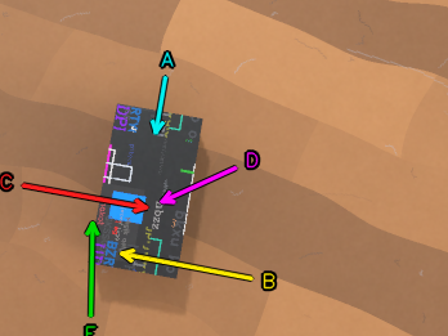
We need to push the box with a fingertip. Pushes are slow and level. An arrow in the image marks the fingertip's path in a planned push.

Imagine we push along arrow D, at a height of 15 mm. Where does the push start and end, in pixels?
From (235, 168) to (162, 201)

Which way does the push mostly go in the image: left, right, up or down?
left

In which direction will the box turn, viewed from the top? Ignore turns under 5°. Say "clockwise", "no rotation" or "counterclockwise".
clockwise
